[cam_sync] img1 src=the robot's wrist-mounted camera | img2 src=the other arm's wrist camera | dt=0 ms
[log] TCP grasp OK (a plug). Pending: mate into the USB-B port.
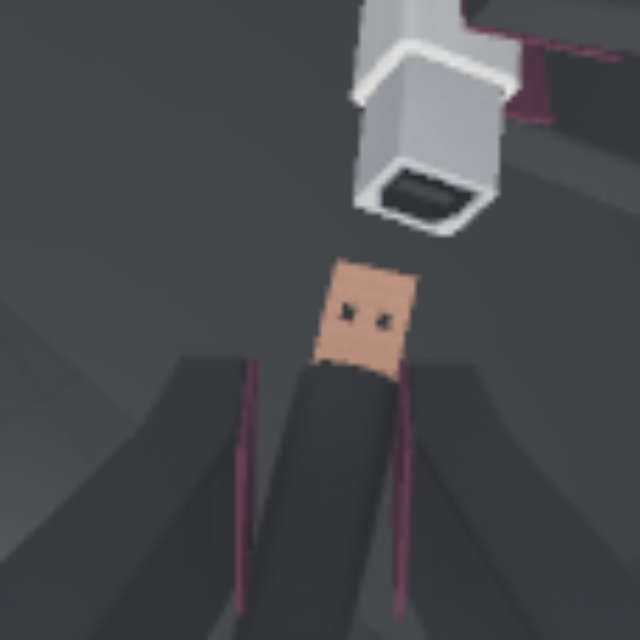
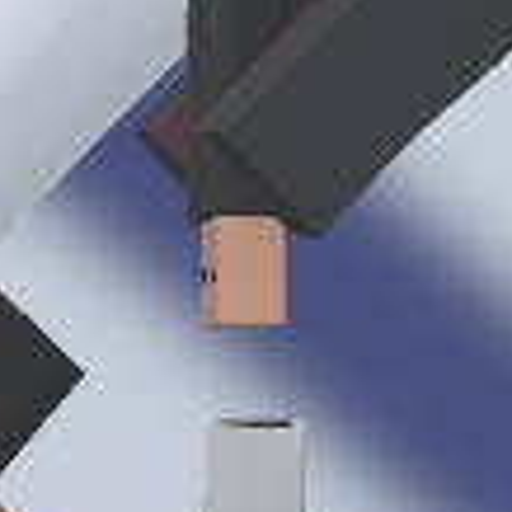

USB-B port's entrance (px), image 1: (424, 198)
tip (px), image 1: (373, 285)
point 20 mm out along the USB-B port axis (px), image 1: (405, 373)
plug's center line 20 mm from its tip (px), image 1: (331, 465)
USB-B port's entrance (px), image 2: (255, 423)
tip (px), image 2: (239, 326)
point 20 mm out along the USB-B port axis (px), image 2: (259, 242)
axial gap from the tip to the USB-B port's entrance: 10.6 mm
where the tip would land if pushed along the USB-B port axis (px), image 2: (237, 420)
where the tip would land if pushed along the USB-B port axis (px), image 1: (384, 196)
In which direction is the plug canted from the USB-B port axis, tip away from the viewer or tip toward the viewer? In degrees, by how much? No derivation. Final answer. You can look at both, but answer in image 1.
1° away
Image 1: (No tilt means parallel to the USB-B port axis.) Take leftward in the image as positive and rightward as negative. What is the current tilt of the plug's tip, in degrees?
-5°
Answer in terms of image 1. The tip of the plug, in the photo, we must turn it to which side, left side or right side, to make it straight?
left
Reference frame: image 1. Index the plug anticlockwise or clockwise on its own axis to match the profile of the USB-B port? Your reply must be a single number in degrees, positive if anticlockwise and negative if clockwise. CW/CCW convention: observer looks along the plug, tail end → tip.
-21
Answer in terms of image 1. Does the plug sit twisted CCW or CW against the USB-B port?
It sits twisted 21° CCW.
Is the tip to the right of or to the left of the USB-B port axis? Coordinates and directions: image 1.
left
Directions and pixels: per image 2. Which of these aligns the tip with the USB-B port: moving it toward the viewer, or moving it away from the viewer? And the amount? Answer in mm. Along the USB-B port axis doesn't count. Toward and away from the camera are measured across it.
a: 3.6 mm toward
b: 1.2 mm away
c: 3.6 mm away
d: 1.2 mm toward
a
